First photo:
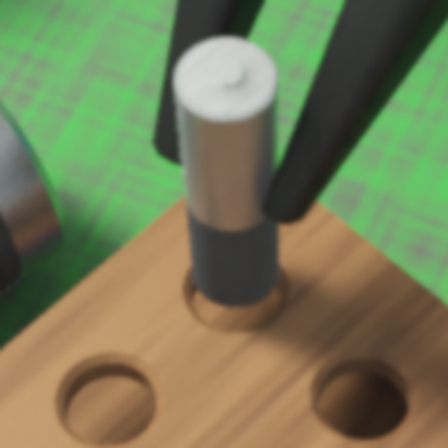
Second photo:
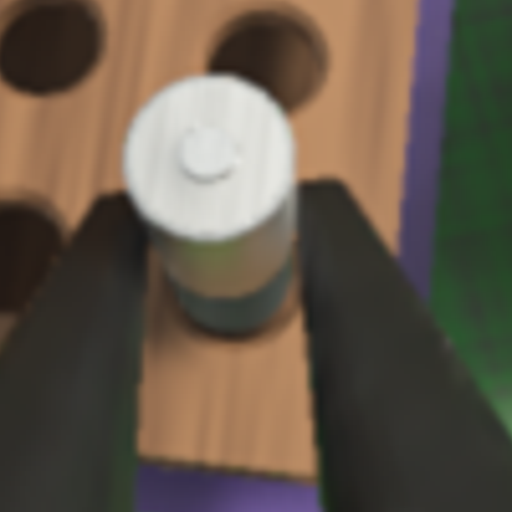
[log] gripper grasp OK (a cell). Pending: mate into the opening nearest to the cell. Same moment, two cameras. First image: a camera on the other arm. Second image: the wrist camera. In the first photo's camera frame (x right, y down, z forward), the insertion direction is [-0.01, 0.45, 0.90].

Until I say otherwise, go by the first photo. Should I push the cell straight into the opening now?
Yes. It's lined up and straight, so guide it straight in.
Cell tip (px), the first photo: [235, 271]
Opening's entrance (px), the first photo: [236, 288]
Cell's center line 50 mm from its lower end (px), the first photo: [226, 77]
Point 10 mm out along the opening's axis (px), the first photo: [234, 255]
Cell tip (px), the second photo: [232, 272]
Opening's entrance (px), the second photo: [234, 280]
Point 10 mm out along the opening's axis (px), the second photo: [230, 263]
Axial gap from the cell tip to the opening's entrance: 5 mm
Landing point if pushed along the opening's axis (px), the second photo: [233, 280]
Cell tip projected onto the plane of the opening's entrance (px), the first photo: [236, 288]

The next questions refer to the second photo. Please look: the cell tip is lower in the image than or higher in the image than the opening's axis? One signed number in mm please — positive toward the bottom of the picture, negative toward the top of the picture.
0
